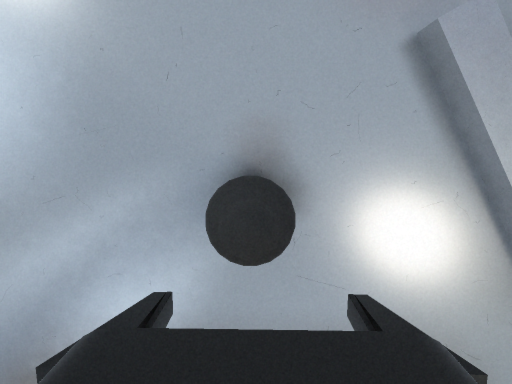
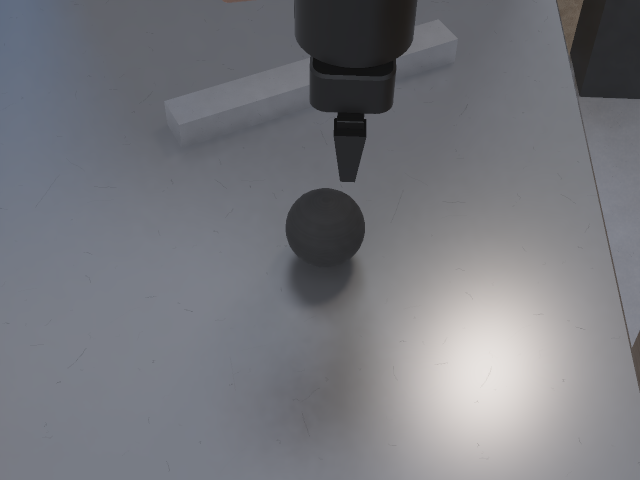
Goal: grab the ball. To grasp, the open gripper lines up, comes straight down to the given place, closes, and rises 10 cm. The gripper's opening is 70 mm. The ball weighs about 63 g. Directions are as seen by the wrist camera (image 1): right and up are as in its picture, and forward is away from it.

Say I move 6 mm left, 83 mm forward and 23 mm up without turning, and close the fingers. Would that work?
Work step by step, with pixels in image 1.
Open fingertips: (197, 223) and (302, 224)
Their height above the table: 25 mm
Way in: clear.
The fingers overlap it by 33 mm from their tips.
Width at the pads: 57 mm
Once gripped, the pads press on it head-on.
Weight: about 63 g
Center of mass: (250, 219), 4 mm horizontally from the middle of where it's gripped
The pads can hold that.
Answer: Yes.

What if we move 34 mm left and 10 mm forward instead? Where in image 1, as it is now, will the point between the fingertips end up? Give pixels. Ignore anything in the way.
(181, 295)

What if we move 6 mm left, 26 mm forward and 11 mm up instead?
(246, 261)

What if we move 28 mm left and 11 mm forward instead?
(194, 294)

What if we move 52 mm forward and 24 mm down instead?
(258, 312)
